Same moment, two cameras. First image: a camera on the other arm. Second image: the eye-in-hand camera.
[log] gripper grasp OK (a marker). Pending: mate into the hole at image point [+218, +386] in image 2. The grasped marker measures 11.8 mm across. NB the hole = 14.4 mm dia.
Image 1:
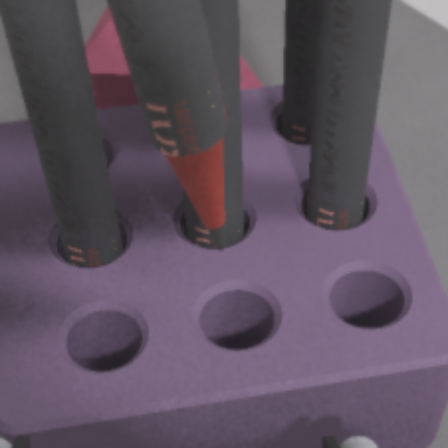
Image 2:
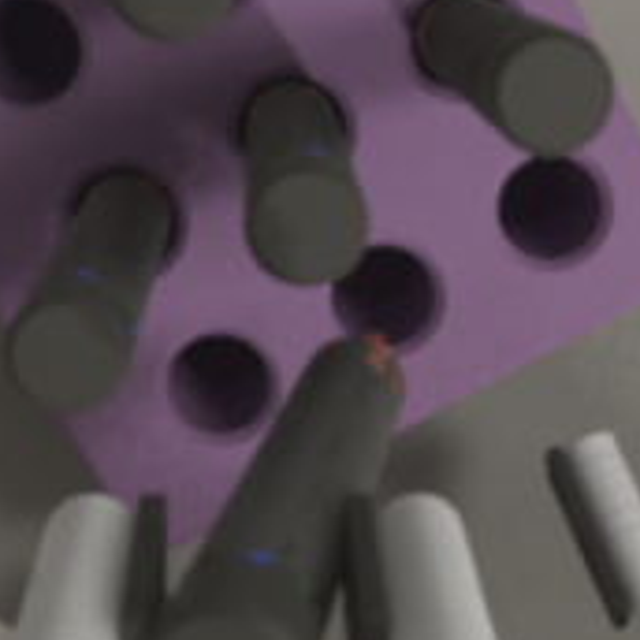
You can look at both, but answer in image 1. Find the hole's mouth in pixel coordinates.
(103, 335)
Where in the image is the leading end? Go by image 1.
(221, 248)
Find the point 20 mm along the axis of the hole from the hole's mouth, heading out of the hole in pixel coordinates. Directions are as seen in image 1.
(85, 264)
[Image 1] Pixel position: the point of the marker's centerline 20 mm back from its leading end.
(196, 156)
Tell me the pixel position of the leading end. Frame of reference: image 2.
(376, 336)
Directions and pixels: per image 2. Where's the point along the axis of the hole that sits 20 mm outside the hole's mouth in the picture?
(214, 426)
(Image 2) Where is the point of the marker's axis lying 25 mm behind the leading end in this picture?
(353, 387)
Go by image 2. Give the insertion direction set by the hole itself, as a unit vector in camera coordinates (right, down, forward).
[-0.06, -0.26, 0.96]
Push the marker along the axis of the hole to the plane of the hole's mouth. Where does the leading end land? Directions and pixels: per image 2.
(367, 304)
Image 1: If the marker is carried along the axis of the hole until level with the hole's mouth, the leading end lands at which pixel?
(225, 315)
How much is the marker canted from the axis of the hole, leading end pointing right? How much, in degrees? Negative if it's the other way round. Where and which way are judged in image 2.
9
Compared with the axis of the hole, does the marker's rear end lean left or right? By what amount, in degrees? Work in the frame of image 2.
9 degrees left
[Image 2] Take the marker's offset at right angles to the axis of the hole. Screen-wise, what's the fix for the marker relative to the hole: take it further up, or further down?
Take it further down on the screen.
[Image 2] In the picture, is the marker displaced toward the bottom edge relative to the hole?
No
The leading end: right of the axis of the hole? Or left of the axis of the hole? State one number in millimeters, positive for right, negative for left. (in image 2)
20.4
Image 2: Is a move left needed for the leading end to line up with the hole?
yes
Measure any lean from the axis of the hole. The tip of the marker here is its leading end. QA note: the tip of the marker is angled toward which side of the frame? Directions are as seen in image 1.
Right
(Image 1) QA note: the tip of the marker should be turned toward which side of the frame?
Left
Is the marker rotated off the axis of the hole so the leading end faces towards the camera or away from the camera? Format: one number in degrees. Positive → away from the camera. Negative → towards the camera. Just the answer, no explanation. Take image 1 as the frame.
-4
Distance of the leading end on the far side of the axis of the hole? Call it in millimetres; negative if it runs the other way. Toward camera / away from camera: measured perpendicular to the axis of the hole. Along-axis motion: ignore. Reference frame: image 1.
0.7
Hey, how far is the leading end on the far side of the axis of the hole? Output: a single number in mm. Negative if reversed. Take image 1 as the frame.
0.7
